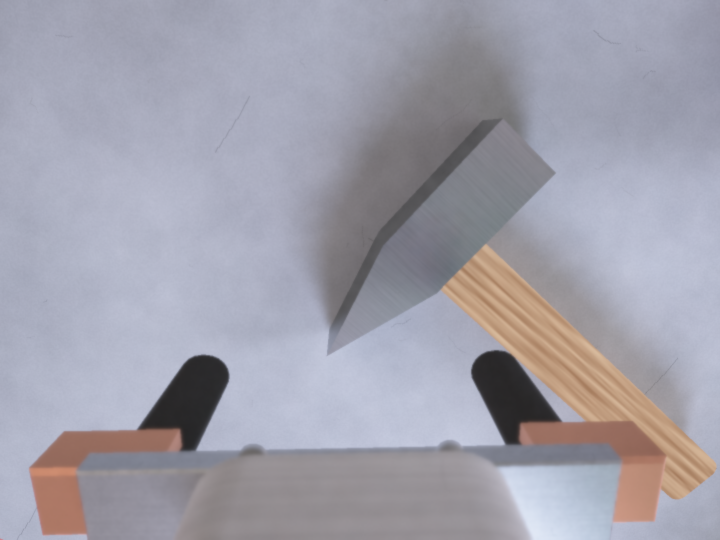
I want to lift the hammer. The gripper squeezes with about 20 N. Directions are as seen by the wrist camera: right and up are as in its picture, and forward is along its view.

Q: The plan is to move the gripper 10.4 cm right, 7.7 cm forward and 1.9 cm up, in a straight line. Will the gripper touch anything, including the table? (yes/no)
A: yes

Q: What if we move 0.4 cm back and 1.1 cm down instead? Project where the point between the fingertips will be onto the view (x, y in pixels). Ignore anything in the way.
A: [350, 416]

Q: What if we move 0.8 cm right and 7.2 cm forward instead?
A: [372, 338]

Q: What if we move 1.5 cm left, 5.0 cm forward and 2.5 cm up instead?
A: [313, 282]

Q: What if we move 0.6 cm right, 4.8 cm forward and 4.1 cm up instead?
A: [368, 240]

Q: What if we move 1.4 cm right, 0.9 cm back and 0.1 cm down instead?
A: [401, 385]

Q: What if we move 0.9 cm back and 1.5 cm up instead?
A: [350, 324]

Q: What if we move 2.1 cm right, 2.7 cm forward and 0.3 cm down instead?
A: [414, 365]

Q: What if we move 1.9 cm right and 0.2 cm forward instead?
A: [414, 371]
